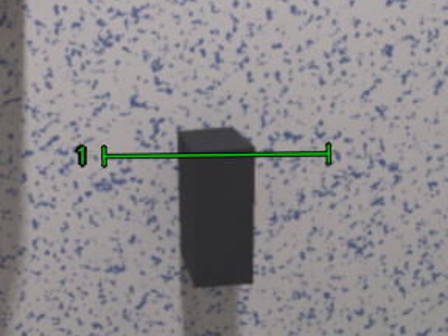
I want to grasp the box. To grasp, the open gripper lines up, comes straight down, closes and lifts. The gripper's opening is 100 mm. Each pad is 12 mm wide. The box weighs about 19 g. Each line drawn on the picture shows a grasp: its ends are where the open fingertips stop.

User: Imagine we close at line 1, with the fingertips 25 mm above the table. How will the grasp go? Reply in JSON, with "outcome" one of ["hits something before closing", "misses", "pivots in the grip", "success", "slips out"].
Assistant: {"outcome": "success"}
